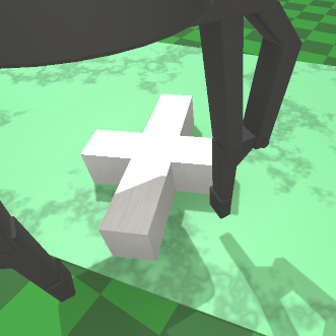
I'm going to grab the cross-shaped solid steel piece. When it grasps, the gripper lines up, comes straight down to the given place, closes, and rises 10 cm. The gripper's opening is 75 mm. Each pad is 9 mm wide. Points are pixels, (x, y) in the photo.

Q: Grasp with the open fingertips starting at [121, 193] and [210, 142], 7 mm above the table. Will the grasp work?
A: Yes.
